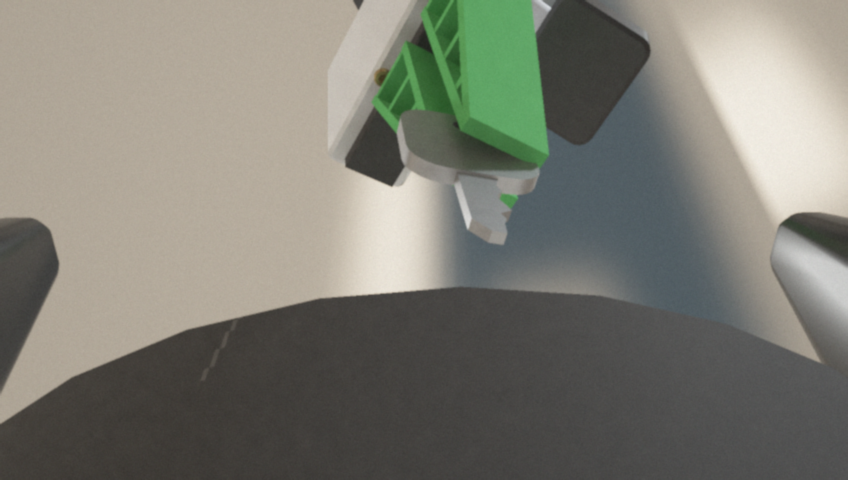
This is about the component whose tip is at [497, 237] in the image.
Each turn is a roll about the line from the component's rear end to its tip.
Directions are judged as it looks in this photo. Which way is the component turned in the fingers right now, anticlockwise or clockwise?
Anticlockwise
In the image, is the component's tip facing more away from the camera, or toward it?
Toward
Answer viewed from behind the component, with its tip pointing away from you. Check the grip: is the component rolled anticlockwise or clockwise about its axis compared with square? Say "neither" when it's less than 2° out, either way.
Clockwise
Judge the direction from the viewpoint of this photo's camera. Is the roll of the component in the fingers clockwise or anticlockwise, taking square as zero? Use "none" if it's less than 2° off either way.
Anticlockwise
